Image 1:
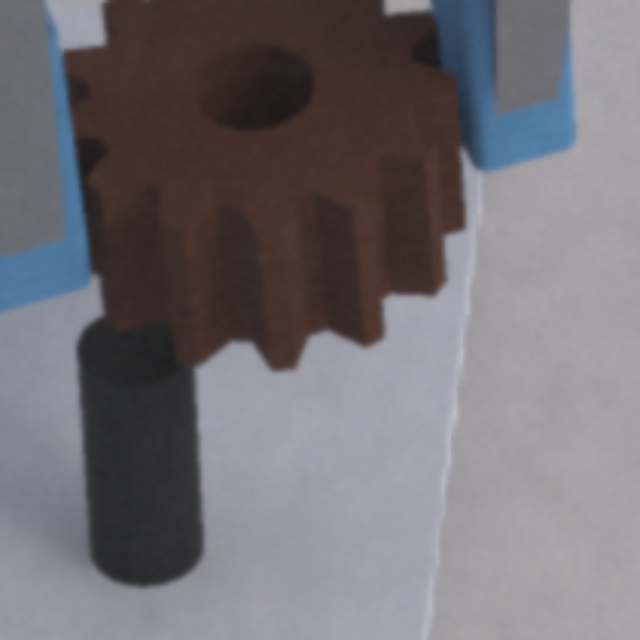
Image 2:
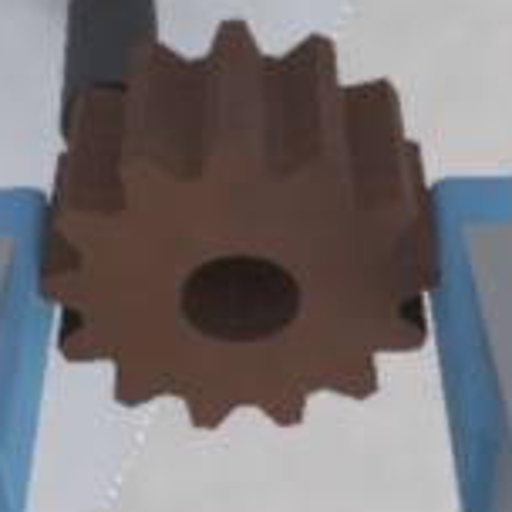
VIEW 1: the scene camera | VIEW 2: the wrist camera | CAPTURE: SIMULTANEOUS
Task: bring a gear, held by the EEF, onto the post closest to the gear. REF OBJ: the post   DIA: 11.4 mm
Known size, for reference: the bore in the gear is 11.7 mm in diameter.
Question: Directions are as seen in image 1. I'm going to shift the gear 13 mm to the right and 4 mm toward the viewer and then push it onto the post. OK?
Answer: No. That move goes the wrong way. Tilt the gear's tail end 2.7° to the right and 5.6° away from the viewer, pivoting on its leading end. Move the gear 13 mm to the left and 4 mm toward the viewer. Then slide it straight on.
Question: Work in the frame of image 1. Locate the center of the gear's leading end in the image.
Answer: (267, 226)
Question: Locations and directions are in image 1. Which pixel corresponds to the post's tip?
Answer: (135, 345)
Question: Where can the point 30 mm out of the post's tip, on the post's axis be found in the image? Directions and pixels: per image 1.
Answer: (121, 105)
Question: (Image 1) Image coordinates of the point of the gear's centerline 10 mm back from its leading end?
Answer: (260, 153)
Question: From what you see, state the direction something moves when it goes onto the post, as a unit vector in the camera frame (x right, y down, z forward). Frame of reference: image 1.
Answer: [-0.01, 0.79, 0.61]
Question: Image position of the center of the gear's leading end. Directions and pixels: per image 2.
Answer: (240, 172)
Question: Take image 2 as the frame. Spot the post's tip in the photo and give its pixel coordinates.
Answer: (110, 125)
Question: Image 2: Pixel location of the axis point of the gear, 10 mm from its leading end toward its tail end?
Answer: (240, 236)
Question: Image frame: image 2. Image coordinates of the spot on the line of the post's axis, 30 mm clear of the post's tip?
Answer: (106, 299)
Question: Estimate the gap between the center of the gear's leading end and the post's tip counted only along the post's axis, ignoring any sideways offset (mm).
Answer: 11
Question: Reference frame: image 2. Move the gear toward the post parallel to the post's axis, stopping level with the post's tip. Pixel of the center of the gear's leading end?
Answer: (233, 116)
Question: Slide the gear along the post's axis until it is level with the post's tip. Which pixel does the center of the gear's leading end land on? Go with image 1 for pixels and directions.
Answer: (271, 312)
